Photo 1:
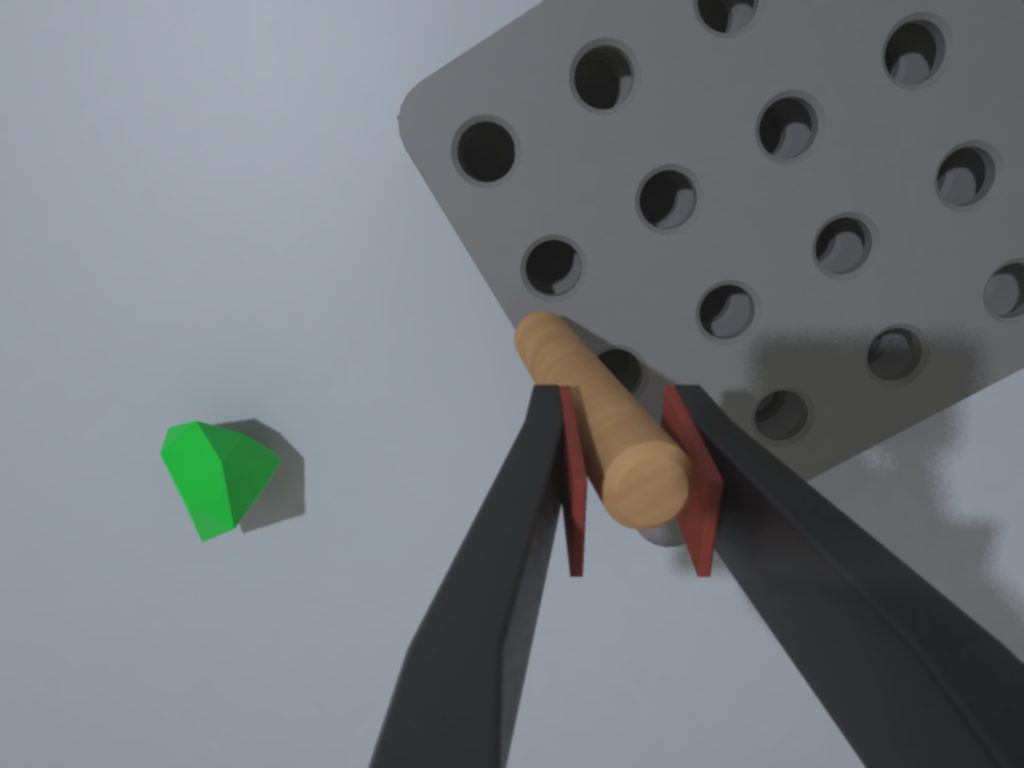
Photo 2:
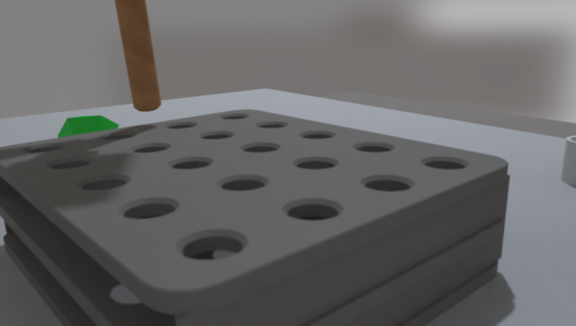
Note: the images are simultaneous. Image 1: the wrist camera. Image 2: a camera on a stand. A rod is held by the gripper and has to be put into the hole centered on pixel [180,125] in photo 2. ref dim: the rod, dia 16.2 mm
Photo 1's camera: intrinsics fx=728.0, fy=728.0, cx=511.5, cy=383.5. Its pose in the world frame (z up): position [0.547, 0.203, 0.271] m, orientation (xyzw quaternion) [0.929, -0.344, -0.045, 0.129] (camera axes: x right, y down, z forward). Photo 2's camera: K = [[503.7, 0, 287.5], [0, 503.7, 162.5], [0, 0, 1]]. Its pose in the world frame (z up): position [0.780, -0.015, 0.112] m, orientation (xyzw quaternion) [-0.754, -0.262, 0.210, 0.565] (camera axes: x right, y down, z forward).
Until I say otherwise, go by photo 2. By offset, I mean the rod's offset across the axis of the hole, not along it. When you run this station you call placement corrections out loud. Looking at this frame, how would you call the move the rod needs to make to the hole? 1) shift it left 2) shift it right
2
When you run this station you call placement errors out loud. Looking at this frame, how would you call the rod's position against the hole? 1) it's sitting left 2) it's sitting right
1
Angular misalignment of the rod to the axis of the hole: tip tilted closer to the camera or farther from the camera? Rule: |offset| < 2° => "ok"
Farther
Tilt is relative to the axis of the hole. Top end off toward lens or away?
toward
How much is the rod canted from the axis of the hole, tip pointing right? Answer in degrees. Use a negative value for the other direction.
3
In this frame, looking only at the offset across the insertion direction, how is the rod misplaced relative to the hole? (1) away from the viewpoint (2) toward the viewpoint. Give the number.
1
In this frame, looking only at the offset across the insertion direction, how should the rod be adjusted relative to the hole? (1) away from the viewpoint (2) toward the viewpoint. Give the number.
2
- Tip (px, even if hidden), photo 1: (540, 336)
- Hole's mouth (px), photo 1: (554, 268)
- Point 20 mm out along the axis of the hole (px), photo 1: (558, 277)
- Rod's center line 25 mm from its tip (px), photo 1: (557, 360)
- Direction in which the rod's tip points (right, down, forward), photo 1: [-0.15, -0.31, 0.94]
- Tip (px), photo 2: (148, 108)
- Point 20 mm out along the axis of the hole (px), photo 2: (178, 91)
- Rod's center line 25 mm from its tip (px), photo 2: (141, 67)
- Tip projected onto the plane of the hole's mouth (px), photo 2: (149, 125)
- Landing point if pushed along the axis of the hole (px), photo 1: (538, 329)
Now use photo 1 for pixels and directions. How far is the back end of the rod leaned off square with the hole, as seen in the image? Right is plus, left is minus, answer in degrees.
8°
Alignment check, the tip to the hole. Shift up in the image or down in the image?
Up
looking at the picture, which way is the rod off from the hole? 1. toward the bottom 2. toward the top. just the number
1
